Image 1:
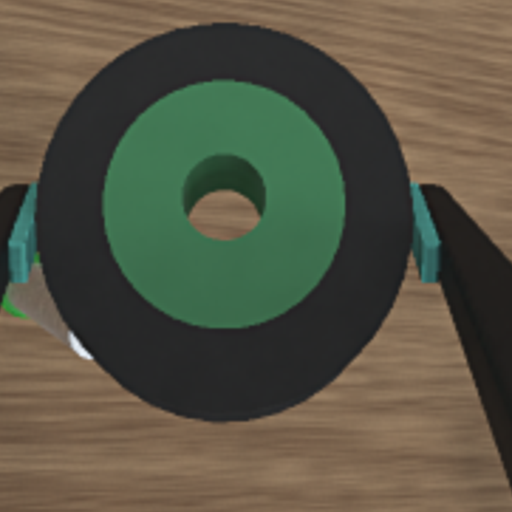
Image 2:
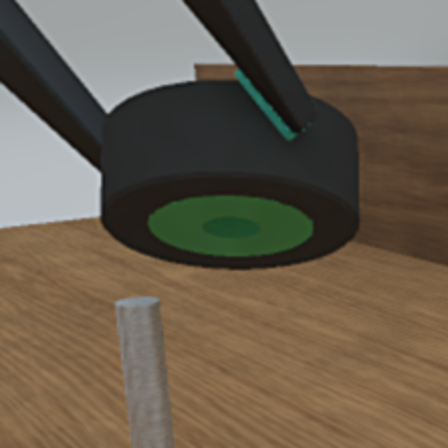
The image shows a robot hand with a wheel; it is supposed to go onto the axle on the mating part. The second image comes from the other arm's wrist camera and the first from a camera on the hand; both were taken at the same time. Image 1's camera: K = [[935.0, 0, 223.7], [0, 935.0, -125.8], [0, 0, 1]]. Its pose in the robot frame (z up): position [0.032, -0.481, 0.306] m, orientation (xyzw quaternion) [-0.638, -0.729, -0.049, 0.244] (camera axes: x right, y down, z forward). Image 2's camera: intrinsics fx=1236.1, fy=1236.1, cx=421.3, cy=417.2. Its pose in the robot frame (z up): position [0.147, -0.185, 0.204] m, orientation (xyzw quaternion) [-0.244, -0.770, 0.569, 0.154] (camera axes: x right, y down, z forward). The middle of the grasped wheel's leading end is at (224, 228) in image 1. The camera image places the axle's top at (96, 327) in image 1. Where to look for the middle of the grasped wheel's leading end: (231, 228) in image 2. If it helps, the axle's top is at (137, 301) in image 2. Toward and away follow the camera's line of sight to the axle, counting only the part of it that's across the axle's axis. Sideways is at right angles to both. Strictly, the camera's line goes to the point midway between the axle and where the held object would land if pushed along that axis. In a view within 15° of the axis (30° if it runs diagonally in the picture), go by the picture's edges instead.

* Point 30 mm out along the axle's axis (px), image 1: (166, 369)
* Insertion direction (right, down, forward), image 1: [-0.42, 0.24, 0.88]
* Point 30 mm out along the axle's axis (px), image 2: (120, 155)
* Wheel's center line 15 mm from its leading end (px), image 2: (232, 159)
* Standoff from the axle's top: 14.9 mm
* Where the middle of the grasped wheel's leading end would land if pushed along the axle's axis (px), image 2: (237, 300)
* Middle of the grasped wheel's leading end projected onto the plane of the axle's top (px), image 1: (187, 220)
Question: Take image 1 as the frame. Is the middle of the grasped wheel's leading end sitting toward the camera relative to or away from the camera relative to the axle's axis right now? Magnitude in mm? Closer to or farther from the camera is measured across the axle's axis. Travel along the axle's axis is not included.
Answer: Away, 8.6 mm
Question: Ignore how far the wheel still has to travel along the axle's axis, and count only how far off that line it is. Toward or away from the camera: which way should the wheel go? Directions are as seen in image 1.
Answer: Toward the camera
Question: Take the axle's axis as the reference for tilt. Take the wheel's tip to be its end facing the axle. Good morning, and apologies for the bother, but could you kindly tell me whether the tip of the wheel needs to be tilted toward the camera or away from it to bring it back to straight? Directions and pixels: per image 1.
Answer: Toward
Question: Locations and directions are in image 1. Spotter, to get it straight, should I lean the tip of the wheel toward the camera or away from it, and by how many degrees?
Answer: Toward the camera, 29°
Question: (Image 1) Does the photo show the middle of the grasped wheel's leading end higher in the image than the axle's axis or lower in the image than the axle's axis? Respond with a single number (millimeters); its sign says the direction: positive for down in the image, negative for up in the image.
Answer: -19.8
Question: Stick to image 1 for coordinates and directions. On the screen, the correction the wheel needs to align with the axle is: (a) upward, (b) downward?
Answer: (b) downward
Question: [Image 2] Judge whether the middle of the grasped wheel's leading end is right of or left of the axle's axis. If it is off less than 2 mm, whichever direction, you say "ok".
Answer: Right
